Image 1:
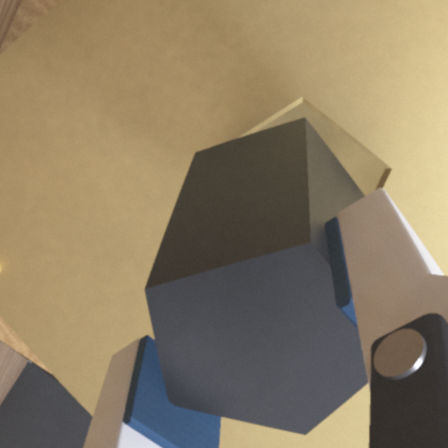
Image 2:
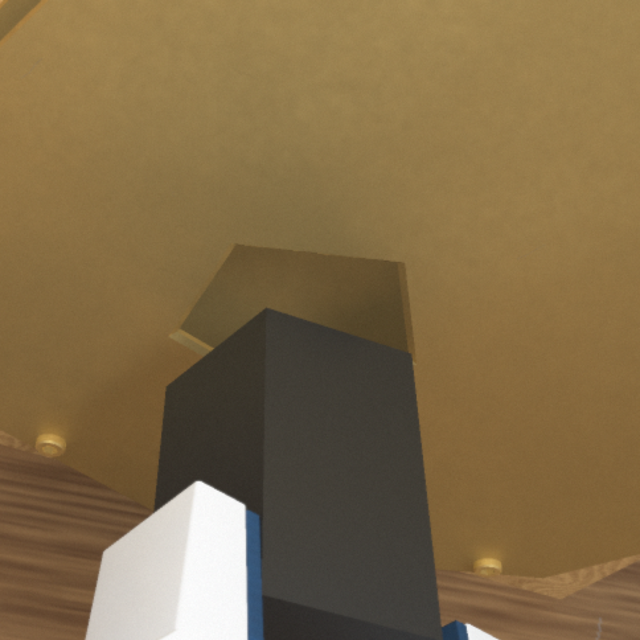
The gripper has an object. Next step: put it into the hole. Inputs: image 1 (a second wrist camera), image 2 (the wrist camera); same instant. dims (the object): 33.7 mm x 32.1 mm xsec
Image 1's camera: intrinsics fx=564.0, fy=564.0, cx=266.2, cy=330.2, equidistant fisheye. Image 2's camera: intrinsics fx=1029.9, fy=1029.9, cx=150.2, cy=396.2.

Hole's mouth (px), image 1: (299, 188)
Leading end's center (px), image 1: (275, 201)
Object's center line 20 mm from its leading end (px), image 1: (271, 260)
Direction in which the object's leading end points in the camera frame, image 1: [0.04, -0.66, 0.75]
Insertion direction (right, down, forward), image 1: [0.15, -0.61, 0.78]
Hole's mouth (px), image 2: (298, 325)
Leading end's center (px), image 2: (292, 396)
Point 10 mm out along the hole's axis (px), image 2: (296, 383)
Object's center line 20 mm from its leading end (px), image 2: (293, 515)
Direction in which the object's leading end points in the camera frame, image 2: [0.08, -0.76, 0.65]
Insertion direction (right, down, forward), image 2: [0.11, -0.83, 0.55]
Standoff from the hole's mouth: 9.6 mm
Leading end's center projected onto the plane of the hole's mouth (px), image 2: (294, 341)
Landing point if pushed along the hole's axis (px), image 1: (282, 182)

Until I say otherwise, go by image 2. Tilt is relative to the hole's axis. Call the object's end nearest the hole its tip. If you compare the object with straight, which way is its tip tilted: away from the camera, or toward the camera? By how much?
Away from the camera, 7 degrees

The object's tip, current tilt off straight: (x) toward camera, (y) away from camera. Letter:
y

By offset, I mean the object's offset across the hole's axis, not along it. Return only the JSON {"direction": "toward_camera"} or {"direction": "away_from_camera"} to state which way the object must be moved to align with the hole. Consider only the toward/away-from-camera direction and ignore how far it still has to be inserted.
{"direction": "toward_camera"}

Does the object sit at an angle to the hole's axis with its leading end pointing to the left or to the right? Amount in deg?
2° left

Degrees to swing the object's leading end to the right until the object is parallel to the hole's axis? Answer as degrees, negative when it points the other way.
2

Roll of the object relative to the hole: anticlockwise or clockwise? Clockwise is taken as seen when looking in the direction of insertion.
Clockwise

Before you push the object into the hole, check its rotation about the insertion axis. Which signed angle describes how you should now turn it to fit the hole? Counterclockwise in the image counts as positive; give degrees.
+16°

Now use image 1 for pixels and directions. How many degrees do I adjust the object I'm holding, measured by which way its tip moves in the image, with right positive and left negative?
7°

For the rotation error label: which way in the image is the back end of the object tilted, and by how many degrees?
Right, 7°
